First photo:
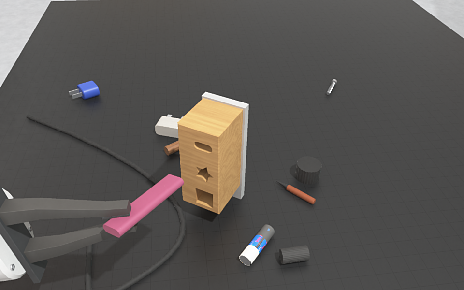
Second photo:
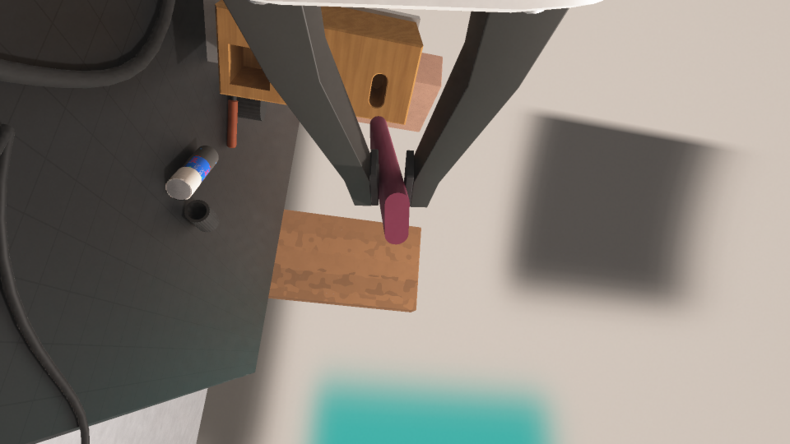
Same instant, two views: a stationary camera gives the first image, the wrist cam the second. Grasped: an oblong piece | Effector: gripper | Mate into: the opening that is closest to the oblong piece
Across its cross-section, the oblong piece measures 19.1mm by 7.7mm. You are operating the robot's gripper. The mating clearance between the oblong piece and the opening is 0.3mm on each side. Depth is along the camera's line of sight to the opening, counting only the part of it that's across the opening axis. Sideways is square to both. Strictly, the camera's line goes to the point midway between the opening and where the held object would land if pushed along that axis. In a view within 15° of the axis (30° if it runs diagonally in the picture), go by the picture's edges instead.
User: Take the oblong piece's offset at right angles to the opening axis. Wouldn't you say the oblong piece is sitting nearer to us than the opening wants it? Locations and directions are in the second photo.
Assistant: No
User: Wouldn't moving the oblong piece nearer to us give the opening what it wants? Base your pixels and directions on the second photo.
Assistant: Yes
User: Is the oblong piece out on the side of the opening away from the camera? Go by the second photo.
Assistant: Yes
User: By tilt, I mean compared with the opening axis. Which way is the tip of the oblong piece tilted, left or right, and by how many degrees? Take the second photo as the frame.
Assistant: Left, 4 degrees
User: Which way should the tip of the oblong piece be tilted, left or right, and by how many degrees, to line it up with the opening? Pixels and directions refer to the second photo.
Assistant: Right, 4 degrees
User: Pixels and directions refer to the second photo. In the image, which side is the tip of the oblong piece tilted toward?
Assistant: Left
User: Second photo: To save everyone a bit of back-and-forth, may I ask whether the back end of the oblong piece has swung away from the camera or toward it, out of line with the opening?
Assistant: Toward
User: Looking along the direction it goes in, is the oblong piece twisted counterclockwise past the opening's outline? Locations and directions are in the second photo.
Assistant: Yes.
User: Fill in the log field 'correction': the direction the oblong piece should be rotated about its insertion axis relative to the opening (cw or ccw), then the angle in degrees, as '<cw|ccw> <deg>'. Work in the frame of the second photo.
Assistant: cw 10
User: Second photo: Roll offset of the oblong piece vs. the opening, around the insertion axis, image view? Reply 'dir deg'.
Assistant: ccw 10
